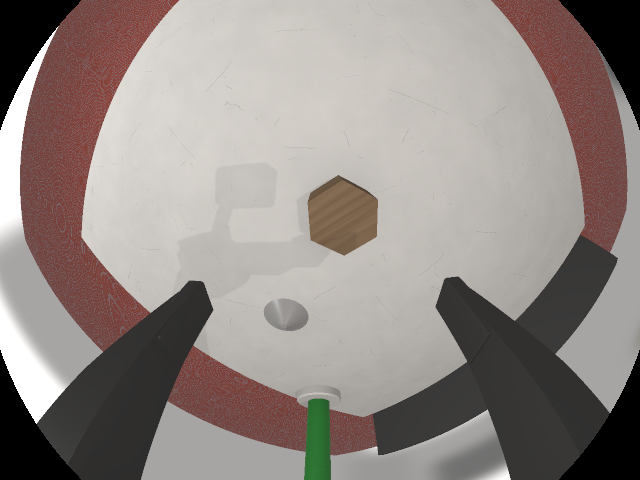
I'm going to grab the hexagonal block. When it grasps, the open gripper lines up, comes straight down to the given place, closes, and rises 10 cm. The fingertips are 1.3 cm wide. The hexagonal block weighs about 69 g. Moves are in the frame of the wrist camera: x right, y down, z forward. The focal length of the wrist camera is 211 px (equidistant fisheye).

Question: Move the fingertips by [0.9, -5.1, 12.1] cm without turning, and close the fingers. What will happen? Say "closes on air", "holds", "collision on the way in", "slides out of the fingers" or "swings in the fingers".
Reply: holds
